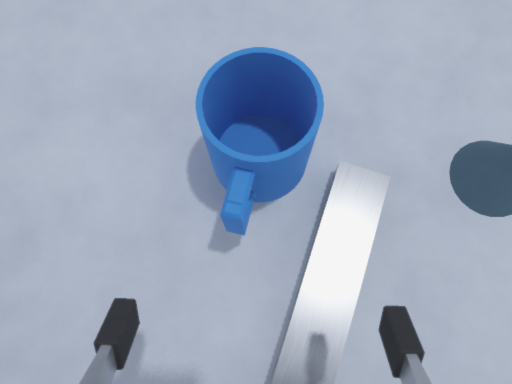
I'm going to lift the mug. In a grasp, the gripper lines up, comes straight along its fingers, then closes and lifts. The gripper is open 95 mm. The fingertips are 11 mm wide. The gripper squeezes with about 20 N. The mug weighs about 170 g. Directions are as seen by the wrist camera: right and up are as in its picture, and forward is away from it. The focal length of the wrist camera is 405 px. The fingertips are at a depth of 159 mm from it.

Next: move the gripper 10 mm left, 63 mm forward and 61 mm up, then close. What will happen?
It's held firmly, and lifts cleanly.

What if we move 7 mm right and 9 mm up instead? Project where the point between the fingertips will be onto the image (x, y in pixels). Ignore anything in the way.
(276, 292)

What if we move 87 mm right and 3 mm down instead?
(480, 321)

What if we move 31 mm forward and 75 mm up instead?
(258, 134)

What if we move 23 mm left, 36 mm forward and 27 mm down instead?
(210, 346)
